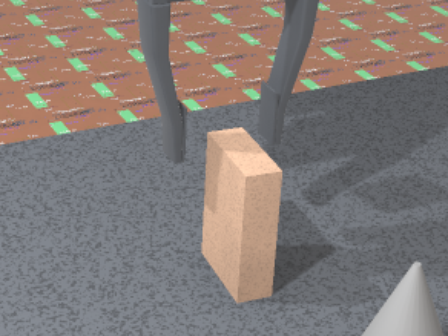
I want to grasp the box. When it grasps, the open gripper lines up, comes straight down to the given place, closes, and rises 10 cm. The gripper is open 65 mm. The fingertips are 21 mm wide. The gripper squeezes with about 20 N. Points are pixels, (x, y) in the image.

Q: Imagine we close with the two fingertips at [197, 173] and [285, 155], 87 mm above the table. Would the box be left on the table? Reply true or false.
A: false
